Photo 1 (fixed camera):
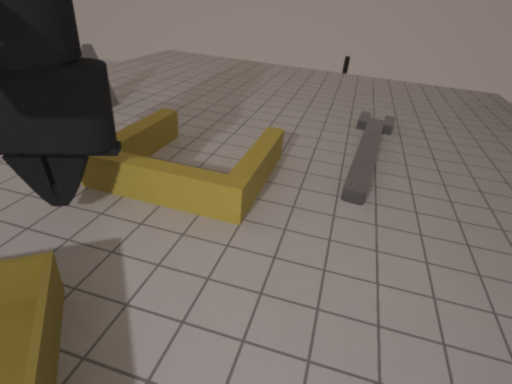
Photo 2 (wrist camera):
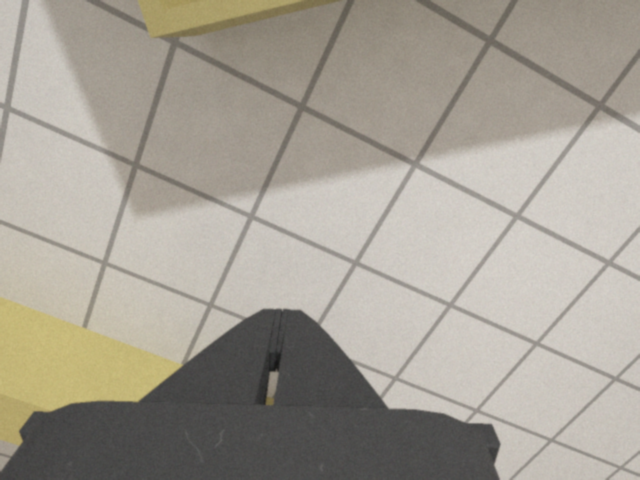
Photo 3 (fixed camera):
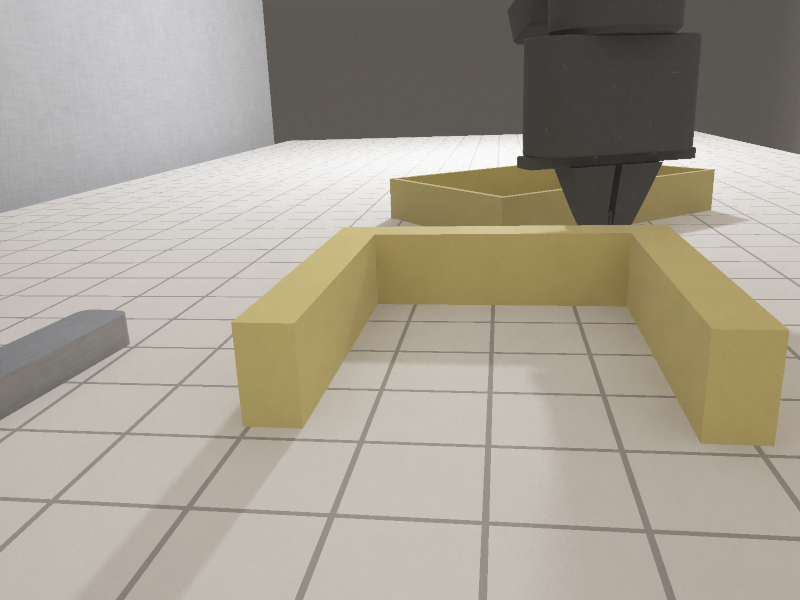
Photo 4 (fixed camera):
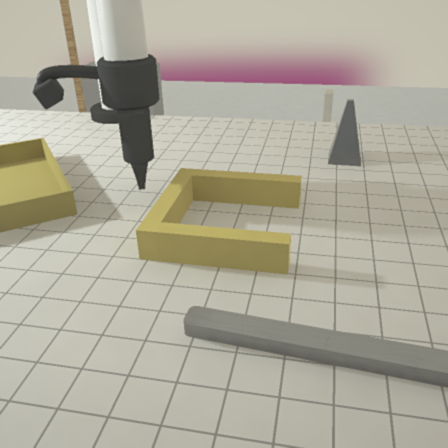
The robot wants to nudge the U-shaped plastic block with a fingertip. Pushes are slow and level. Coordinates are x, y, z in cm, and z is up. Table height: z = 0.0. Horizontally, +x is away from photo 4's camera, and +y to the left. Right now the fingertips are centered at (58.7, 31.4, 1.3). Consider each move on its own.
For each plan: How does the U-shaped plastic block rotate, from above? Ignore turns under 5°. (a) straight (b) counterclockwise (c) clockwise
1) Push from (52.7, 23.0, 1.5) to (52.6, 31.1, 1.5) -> b
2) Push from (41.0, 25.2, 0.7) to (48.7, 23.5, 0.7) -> a
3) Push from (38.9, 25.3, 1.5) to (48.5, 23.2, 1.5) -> a
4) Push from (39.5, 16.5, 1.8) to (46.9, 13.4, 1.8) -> b
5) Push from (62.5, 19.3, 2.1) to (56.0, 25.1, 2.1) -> b
